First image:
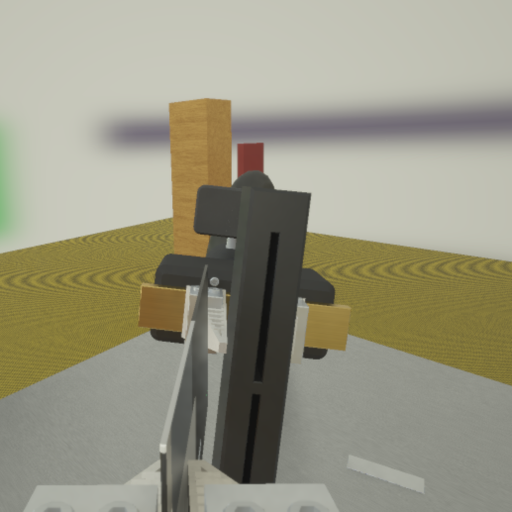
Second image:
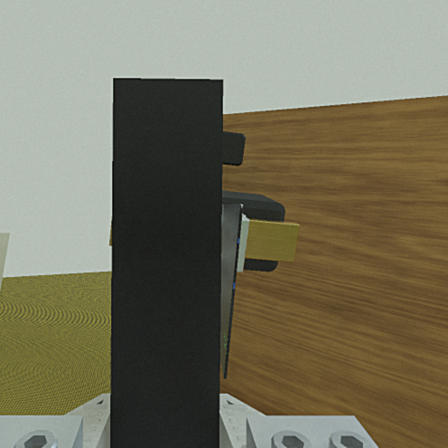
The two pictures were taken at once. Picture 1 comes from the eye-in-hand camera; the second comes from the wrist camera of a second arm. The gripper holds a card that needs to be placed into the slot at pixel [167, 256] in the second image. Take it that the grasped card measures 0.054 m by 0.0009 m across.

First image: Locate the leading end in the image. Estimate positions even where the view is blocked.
(206, 337)
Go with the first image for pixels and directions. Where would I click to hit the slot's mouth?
(266, 308)
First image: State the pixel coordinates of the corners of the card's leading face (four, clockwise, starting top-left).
(205, 268), (207, 268), (207, 402), (205, 402)
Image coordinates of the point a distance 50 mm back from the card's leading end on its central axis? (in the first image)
(191, 435)
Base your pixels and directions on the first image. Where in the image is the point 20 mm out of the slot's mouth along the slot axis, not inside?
(276, 328)
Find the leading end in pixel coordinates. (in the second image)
(233, 290)
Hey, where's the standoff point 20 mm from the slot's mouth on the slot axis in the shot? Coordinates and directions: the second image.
(167, 242)
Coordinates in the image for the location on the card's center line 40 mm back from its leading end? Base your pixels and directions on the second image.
(222, 268)
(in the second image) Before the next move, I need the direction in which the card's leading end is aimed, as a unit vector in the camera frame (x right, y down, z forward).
[-0.05, -0.08, -1.00]
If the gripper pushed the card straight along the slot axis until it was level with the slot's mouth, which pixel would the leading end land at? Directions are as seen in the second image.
(236, 294)
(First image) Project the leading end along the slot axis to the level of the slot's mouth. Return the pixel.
(206, 332)
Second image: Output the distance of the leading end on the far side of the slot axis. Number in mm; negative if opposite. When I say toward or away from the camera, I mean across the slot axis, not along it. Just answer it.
18
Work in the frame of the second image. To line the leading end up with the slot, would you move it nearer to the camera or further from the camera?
Nearer
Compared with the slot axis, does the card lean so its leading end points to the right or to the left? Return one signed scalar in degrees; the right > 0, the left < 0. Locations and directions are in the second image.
-1
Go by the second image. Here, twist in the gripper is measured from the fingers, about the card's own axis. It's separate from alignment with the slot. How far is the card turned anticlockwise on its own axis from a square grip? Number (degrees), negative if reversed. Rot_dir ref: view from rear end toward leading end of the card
1
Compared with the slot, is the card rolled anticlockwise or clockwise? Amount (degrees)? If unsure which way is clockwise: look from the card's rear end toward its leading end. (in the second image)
Anticlockwise, 6°
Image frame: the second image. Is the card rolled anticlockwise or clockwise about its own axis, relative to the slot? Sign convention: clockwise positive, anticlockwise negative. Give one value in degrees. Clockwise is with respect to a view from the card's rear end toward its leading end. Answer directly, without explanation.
-6
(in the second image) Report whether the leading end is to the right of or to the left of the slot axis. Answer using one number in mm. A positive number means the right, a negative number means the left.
16
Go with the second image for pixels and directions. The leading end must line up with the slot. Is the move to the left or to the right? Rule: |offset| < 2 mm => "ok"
Left
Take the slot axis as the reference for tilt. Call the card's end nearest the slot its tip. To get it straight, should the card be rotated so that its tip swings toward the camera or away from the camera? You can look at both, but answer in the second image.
Away from the camera
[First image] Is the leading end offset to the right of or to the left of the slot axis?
Left
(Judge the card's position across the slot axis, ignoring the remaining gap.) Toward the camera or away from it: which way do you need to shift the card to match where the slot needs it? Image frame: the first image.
Toward
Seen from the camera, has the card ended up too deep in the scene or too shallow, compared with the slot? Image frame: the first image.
Too deep
